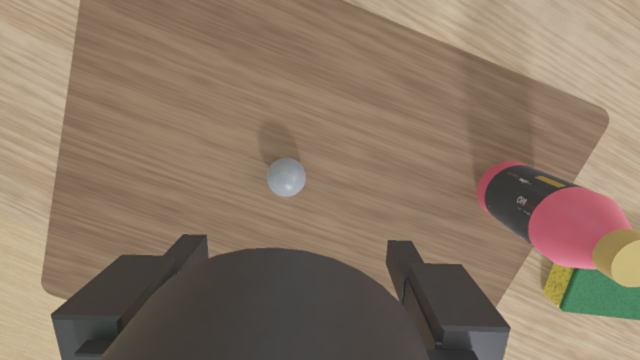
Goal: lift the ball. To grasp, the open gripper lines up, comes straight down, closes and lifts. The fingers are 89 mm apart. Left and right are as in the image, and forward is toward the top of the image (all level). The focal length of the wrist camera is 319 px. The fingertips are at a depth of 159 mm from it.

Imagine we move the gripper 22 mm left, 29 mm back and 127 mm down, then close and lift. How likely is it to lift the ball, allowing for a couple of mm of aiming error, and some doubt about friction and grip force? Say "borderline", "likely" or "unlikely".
unlikely
